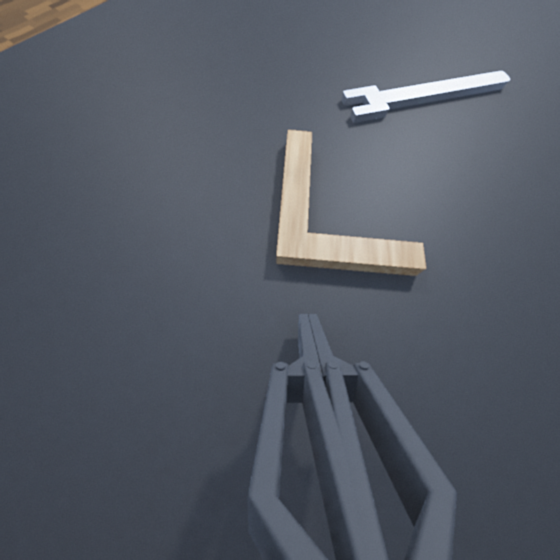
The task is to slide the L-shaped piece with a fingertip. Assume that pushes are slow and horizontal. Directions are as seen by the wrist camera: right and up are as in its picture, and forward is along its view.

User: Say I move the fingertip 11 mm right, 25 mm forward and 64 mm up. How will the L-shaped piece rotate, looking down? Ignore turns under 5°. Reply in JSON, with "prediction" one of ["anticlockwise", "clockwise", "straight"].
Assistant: {"prediction": "straight"}
